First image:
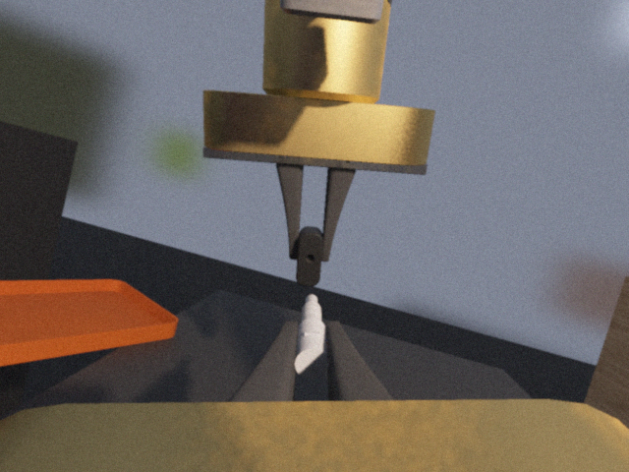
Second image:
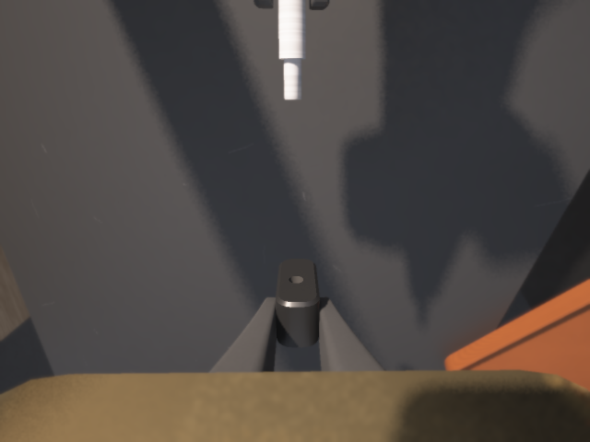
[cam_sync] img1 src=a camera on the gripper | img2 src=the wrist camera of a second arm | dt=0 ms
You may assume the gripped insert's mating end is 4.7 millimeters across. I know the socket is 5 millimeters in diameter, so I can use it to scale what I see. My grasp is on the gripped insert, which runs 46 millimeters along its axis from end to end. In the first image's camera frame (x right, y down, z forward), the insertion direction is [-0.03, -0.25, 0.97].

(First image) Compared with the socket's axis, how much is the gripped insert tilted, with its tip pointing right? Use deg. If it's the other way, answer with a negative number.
0
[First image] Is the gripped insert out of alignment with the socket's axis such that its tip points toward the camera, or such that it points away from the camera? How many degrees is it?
Away, 3°
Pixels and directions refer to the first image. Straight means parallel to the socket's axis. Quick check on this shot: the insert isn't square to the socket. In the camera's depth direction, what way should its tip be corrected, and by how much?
Toward the camera, 3°
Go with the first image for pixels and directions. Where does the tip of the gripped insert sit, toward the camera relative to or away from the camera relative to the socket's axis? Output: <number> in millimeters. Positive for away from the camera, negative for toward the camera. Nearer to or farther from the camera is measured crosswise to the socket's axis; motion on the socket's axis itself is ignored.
-2.1
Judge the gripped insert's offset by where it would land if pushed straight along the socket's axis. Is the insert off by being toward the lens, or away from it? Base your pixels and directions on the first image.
Toward the lens, 2.1 mm.
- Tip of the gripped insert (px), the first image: [311, 299]
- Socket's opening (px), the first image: [310, 258]
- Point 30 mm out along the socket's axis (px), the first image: [309, 278]
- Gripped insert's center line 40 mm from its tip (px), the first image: [311, 352]
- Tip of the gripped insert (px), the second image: [292, 99]
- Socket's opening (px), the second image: [296, 279]
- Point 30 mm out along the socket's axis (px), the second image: [295, 195]
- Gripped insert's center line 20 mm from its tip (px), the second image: [292, 17]
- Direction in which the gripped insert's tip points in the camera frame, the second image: [0.00, 0.93, 0.37]
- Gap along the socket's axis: 58.5 mm
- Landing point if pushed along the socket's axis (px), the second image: [293, 282]
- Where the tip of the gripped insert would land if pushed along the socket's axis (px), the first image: [311, 255]
